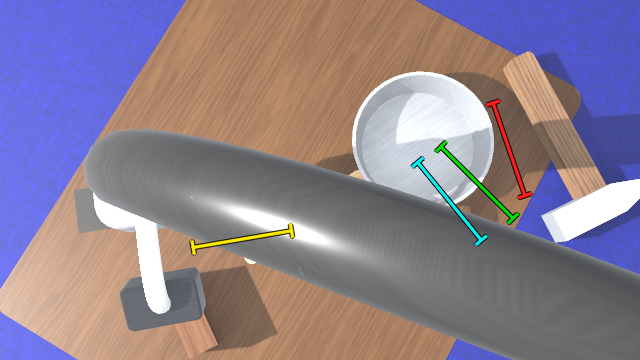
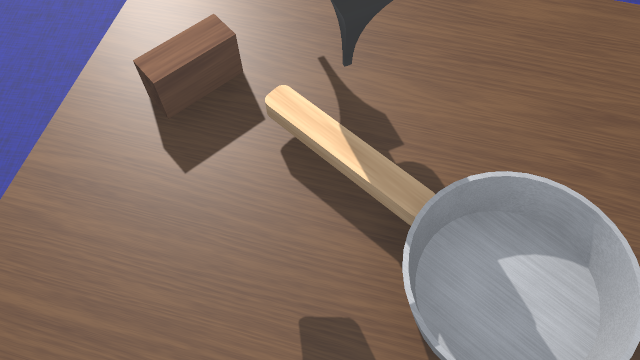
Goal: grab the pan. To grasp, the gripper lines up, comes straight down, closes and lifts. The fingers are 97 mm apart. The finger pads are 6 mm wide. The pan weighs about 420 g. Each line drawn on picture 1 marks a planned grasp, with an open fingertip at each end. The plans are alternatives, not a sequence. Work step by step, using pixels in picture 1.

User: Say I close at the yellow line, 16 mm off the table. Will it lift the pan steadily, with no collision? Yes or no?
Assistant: Open fingertips: [193, 247] and [291, 230]
Way in: a finger hits the pan at [290, 227].
Answer: No

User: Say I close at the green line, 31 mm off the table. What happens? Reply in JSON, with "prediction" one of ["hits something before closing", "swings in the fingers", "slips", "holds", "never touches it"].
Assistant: Open fingertips: [440, 146] and [513, 218]
Way in: clear.
The fingers overlap it by 6 mm from their tips.
Width at the pads: 5 mm
Once gripped, the pads press on it about 15° from head-on.
Weight: about 420 g
Center of mass: [409, 151], 71 mm horizontally from the middle of where it's gripped
That's more twist than the pads can resist.
Answer: {"prediction": "swings in the fingers"}
